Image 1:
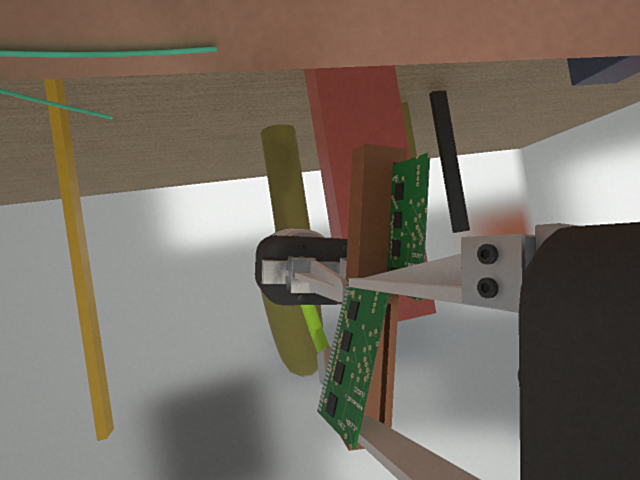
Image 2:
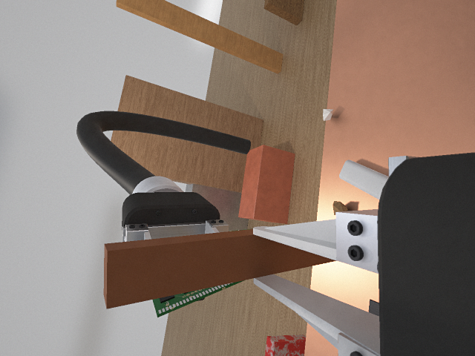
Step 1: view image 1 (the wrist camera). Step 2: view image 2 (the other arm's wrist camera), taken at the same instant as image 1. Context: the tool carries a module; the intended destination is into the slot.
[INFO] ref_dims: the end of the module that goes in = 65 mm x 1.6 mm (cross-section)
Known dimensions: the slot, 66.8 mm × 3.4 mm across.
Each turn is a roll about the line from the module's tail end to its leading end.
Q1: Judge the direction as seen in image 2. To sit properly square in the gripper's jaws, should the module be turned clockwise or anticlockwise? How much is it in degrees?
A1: 13.7 degrees clockwise
